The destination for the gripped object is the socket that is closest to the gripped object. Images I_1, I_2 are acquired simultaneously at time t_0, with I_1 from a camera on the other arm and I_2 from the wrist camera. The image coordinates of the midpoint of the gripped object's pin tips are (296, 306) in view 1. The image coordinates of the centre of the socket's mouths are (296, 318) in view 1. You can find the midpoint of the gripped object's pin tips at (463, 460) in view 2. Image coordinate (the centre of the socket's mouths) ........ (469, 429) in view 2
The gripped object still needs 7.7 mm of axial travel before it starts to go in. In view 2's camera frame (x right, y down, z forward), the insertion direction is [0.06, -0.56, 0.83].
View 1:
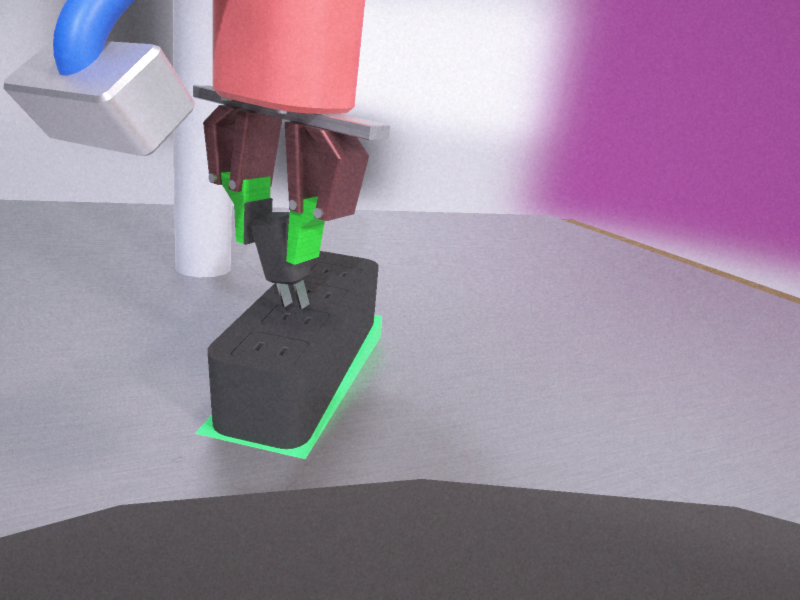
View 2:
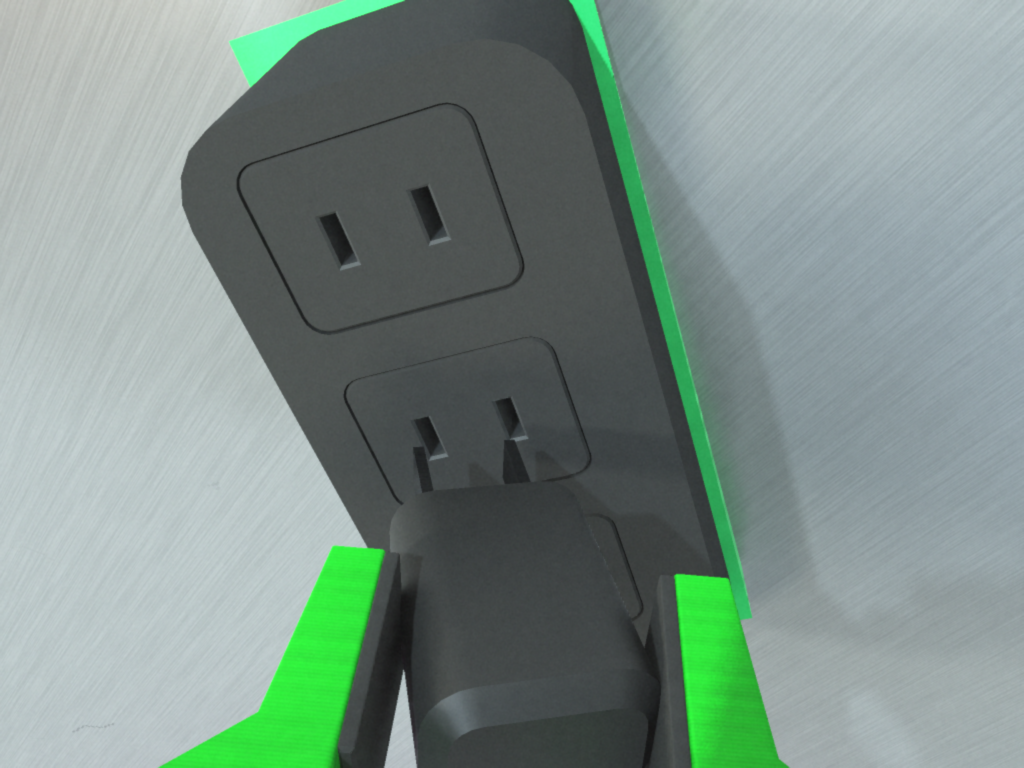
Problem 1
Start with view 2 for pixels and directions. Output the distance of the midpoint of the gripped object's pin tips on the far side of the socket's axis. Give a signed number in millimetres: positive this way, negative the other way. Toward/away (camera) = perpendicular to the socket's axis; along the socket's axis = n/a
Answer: -0.2

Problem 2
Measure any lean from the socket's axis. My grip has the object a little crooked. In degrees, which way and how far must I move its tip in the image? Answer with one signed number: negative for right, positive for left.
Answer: -14°

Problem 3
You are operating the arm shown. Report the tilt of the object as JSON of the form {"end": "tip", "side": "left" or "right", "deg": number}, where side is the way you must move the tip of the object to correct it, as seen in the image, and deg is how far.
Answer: {"end": "tip", "side": "right", "deg": 14}

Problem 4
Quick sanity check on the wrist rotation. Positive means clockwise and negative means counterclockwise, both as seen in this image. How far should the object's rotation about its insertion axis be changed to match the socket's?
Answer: -21°

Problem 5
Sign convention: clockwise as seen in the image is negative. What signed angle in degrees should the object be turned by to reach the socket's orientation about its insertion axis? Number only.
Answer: 21

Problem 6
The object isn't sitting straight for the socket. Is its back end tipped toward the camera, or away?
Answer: Toward
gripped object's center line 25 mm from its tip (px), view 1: (284, 263)
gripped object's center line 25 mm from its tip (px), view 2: (496, 578)
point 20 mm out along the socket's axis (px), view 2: (454, 522)
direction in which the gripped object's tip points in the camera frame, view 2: [-0.20, -0.48, 0.86]
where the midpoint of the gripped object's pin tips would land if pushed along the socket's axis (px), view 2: (469, 428)
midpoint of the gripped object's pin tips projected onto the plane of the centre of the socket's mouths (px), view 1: (296, 318)

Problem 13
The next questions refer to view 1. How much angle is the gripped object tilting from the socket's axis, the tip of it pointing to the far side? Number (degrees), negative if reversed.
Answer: -6
